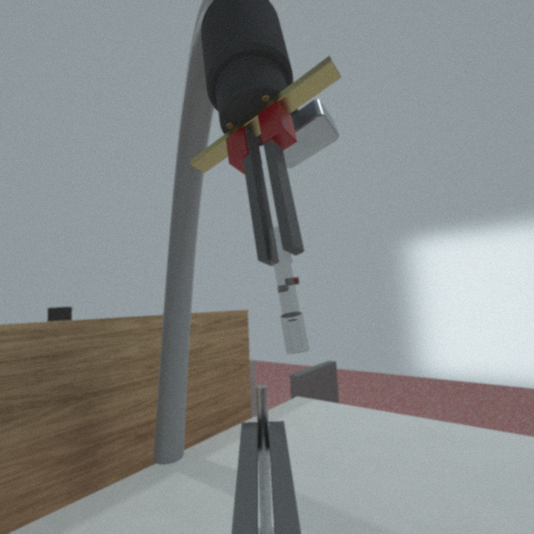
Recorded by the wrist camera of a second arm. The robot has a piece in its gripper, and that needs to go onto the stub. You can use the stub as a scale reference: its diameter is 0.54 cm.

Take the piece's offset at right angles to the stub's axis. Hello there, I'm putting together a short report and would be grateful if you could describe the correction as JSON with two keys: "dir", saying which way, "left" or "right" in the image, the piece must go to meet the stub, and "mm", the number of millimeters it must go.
{"dir": "left", "mm": 19.1}
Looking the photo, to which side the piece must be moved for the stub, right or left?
Left
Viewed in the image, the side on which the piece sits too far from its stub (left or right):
Right
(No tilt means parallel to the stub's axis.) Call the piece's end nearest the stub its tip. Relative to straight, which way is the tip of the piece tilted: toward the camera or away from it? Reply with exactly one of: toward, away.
toward
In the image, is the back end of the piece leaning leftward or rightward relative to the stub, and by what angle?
Leftward, 7°
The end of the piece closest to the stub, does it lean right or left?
It leans right.
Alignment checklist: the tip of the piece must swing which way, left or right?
left
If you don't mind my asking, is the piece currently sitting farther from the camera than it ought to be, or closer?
farther
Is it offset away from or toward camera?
Away
